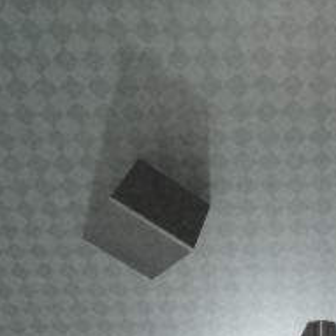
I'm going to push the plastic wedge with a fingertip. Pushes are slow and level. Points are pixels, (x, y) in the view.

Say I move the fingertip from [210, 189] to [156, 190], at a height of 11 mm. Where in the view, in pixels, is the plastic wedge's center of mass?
[146, 223]

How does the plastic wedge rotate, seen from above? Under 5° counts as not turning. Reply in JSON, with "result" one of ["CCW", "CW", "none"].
{"result": "CCW"}
